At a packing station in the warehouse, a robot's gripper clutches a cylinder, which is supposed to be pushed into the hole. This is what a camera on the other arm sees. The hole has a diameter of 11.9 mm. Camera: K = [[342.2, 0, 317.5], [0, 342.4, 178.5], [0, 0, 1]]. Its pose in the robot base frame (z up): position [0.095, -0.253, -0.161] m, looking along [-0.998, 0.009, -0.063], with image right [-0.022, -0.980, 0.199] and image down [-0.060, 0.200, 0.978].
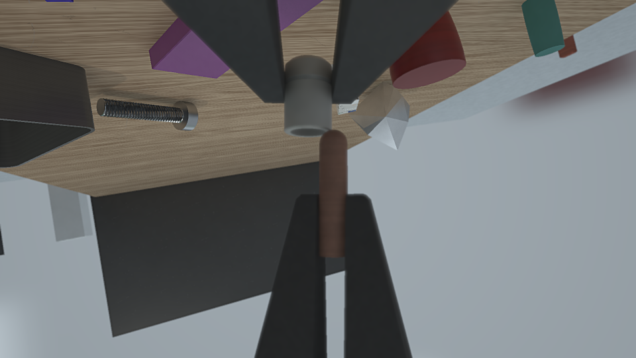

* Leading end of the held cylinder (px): [333, 130]
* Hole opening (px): [308, 132]
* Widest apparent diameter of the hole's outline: 35 px
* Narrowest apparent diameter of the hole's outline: 8 px
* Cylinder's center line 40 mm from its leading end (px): [333, 255]
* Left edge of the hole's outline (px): [290, 132]
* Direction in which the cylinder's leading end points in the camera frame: [0.00, -1.00, 0.09]
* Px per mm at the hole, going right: 3.0

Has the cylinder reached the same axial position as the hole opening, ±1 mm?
Yes
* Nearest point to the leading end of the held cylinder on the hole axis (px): [308, 132]
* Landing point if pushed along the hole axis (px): [333, 129]

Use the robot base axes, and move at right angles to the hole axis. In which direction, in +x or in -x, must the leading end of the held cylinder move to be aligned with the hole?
-x

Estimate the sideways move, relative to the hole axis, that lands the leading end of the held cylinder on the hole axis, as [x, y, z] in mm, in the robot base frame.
[-3.8, 8.3, -1.6]

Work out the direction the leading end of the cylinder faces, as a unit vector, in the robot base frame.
[-0.03, -0.20, -0.98]

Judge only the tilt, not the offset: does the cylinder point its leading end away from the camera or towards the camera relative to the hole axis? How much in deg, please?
0 degrees

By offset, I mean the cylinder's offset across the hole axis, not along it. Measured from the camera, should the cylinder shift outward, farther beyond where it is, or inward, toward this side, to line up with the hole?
Outward

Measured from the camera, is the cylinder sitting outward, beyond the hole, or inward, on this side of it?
Inward

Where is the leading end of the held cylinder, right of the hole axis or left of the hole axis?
Right

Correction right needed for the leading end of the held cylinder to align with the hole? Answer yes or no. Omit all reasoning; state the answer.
No
